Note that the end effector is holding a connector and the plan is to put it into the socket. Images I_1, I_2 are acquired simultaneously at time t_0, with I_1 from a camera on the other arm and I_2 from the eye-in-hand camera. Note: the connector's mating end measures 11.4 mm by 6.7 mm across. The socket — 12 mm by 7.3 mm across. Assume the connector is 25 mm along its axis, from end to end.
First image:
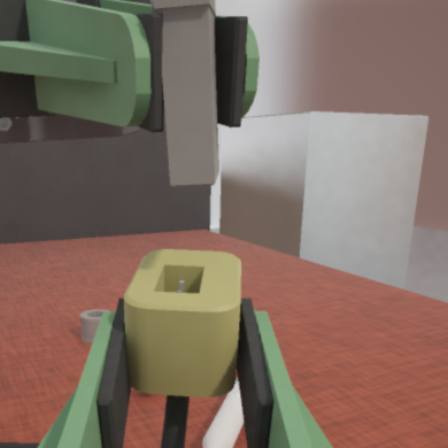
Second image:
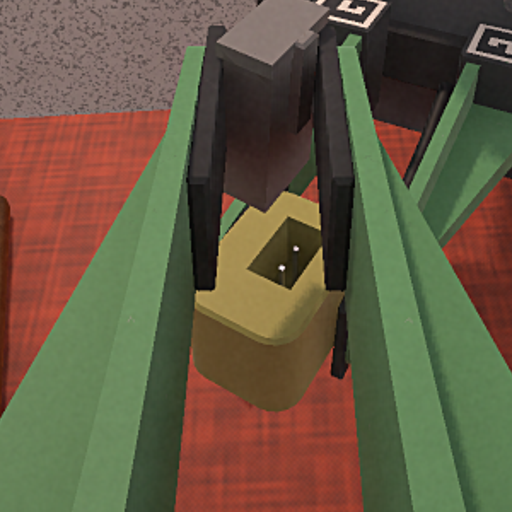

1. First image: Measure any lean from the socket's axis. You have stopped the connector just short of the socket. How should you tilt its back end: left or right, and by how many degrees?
Right, 4°
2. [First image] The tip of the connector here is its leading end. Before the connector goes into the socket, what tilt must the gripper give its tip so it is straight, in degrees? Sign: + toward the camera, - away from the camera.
-3°
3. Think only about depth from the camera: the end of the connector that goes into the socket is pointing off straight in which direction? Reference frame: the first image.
Toward the camera
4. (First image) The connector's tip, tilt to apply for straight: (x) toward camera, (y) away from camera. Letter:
y
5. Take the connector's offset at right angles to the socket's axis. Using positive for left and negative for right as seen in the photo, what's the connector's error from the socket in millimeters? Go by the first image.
-2.4 mm
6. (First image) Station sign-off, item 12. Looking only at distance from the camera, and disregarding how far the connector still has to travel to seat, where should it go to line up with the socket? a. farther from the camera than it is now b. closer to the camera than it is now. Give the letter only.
b
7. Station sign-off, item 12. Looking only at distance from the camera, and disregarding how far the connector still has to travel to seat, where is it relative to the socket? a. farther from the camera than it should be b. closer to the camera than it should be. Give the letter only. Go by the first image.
a
